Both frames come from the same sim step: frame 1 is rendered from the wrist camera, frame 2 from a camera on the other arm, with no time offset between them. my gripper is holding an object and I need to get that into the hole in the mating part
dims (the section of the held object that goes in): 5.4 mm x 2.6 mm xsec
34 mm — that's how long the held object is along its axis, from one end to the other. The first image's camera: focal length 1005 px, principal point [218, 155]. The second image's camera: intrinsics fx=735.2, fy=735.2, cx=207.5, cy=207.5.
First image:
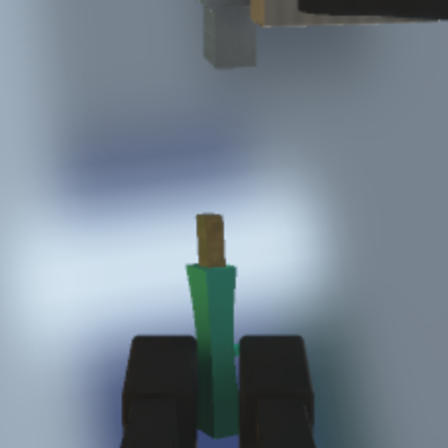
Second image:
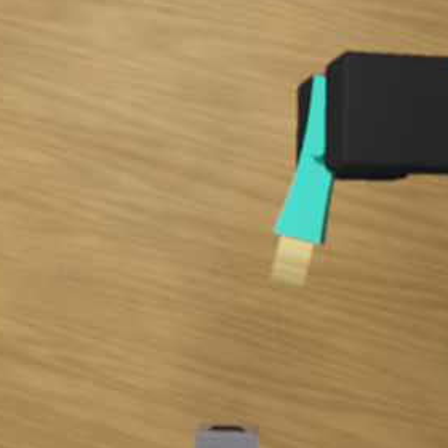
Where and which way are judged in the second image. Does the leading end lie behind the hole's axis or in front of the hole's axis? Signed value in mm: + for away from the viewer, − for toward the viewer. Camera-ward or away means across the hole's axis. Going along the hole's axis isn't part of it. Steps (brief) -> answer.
The second image: leading end at [286, 285], hole at [227, 428]
The first image: leading end at [208, 214], hole at [229, 63]
Let g be the gap along the axis, d the offset away from the second image's camera, and s the offset to the right in the second image
s ≈ 9.2 mm
In the second image it looks 22.7 mm out along the axis: 0.97 g + 0.26 d - 0.01 s = 22.7
In the first image it looks -3.3 mm across the axis (right is positive): -0.98 d + 0.22 s = -3.3
Solving: g = 22.0 mm, d = 5.4 mm
Answer: 5.4

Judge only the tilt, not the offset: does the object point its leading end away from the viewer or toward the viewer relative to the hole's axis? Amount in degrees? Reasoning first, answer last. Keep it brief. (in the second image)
If it were straight, the object would be seen about 86° from end-on
It's seen about 86° from end-on
Its rear end leans 86 - 86 = 0°
Answer: 0°

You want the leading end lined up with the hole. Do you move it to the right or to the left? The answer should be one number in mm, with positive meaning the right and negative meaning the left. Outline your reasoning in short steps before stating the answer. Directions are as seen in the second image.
Leading end at [286, 285], hole at [227, 428]
Gap along the axis ≈ 22.1 mm
Pushed straight in, it lands at [284, 421]
Its miss has a component of 57.4 px to the right
Scale that way ≈ 6.27 px/mm
Offset = 57.4 / 6.27 = 9.2 mm
Answer: -9.2

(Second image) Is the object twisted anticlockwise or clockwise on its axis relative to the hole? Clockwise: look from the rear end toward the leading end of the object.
Clockwise

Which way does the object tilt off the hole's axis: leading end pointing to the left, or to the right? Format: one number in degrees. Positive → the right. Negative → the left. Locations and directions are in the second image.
-14
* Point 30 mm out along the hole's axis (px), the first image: [228, 238]
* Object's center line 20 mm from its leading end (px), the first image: [214, 340]
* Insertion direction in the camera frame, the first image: [0.00, -0.96, -0.28]
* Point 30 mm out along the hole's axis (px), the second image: [230, 236]
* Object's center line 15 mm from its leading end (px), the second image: [310, 197]
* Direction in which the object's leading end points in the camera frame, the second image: [-0.26, 0.97, -0.01]
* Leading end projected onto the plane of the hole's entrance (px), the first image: [207, 76]

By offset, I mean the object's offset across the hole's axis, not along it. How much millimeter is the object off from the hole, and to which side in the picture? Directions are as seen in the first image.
3.4 mm to the left

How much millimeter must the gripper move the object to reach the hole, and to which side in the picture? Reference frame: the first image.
3.4 mm to the right
